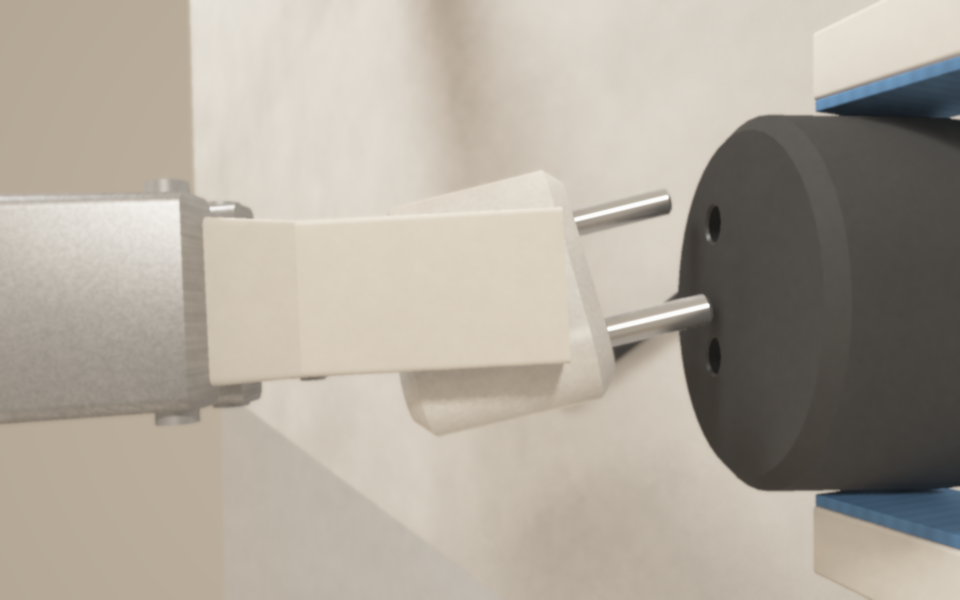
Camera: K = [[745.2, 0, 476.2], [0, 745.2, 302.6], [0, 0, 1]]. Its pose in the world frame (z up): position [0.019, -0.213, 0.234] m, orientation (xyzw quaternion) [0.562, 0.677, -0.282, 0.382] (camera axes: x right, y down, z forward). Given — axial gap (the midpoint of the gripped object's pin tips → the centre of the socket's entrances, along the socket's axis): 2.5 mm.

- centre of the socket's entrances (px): (712, 289)
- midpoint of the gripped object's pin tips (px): (688, 251)
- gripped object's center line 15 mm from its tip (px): (589, 275)
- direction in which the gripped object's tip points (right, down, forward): [0.97, -0.23, -0.05]
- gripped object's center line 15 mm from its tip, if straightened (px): (588, 251)
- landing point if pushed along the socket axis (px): (704, 252)
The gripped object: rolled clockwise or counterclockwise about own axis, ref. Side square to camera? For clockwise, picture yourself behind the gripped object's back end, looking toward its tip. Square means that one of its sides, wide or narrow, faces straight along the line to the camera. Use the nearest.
counterclockwise
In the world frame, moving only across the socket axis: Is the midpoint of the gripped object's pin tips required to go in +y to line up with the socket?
yes
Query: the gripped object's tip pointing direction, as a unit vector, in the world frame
[-0.31, 0.52, -0.79]
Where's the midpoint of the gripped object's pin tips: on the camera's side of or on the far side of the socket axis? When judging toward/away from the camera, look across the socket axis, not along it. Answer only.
far side
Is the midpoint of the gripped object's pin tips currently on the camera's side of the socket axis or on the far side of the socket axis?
far side
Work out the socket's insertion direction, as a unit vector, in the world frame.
[-0.06, 0.49, -0.87]
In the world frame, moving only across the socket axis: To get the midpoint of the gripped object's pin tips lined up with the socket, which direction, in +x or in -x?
+x
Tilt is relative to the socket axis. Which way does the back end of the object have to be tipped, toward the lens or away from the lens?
Toward the lens
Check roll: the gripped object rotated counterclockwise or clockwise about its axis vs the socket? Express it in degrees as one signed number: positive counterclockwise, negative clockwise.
27
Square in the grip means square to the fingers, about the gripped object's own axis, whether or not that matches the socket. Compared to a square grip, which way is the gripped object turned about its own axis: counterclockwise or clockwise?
counterclockwise
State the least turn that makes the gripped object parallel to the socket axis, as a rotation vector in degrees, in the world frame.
[-4, -13, -7]
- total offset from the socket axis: 7 mm
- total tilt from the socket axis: 15 degrees
